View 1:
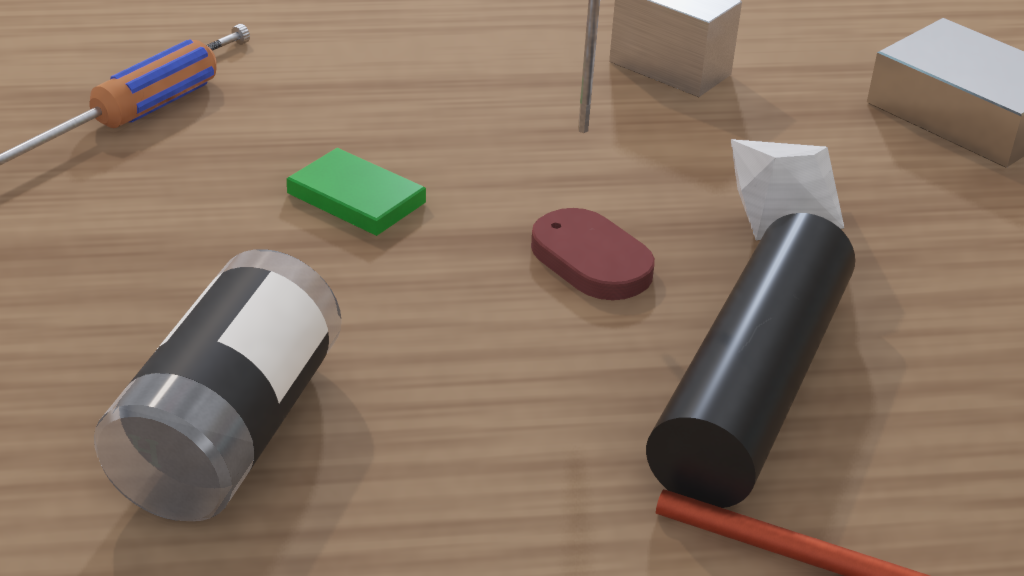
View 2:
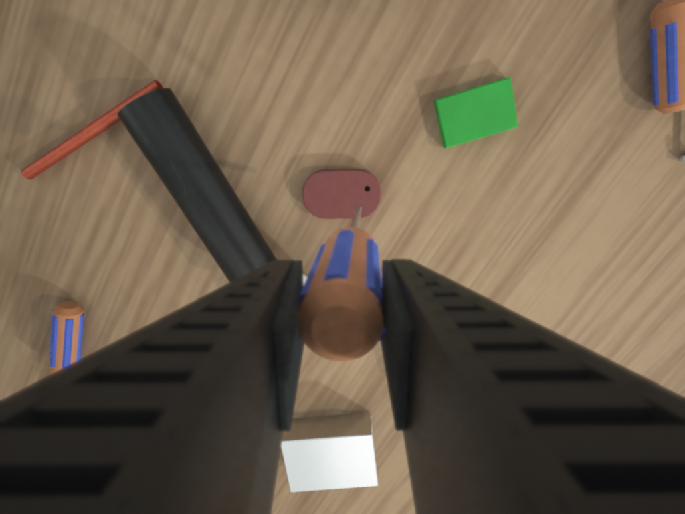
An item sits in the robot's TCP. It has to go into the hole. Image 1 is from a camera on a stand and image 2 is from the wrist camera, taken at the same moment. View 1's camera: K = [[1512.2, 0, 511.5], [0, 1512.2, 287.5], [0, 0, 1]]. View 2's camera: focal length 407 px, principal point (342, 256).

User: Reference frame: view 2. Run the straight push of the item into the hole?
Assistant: No. Swing the item's rear end 3° right and 2° down in the image, pivoting on its tip. Move the item 5.8 mm right and 2.6 mm up in the image. Then push it straight in.
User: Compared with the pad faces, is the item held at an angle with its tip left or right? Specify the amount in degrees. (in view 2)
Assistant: 4° right
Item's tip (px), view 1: (583, 130)
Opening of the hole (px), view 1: (556, 225)
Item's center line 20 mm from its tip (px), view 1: (588, 72)
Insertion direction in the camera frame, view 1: [-0.04, 0.80, 0.60]
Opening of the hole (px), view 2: (367, 188)
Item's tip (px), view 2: (357, 207)
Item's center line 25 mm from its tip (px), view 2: (356, 218)
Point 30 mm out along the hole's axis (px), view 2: (370, 199)
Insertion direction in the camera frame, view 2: [0.02, -0.32, 0.95]
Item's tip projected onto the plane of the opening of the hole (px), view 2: (356, 193)
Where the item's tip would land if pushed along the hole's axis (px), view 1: (574, 231)
